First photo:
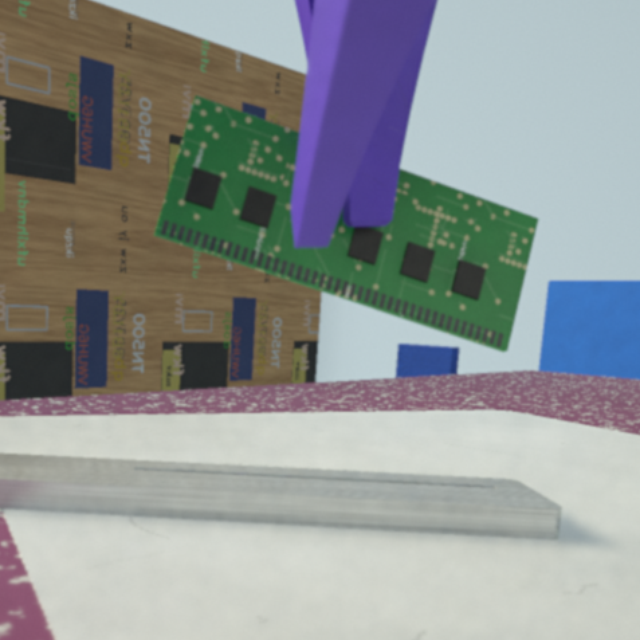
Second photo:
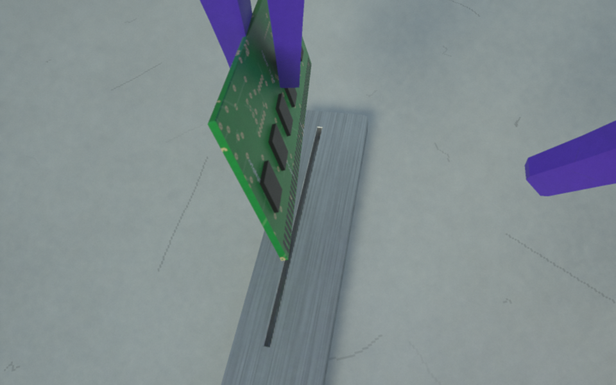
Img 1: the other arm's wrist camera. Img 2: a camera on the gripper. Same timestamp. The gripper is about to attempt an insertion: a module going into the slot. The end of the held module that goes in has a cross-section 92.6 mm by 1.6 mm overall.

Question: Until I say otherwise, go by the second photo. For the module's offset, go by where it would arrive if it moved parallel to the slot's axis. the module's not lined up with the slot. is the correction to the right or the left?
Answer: to the left

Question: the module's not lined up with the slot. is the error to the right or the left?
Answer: to the right

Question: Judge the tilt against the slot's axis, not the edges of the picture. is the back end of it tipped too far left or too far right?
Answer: left

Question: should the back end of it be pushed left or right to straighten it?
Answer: right

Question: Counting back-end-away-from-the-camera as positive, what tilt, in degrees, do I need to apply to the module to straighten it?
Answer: -18 degrees

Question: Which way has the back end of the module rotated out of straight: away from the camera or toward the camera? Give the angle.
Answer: Away from the camera, 18°

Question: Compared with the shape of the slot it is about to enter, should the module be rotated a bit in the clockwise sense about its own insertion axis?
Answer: Yes

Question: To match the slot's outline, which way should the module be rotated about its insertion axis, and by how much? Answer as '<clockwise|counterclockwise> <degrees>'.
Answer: clockwise 11
